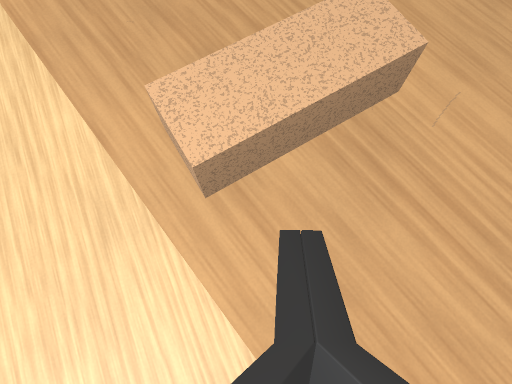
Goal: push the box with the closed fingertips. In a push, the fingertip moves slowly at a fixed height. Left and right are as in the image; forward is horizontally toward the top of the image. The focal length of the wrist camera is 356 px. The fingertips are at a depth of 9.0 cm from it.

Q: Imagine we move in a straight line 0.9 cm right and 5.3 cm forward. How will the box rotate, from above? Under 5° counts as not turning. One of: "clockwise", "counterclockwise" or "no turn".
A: counterclockwise

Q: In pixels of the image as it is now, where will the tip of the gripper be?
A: (321, 82)

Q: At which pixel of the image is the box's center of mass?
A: (286, 88)

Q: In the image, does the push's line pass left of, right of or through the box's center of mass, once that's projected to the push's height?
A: Right of it
